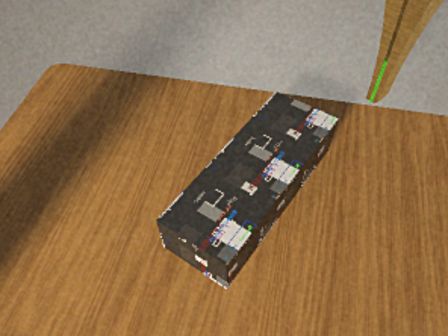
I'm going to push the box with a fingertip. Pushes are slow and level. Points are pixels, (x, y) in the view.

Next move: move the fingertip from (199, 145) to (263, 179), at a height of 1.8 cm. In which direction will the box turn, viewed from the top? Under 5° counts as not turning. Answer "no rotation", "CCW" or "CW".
CW
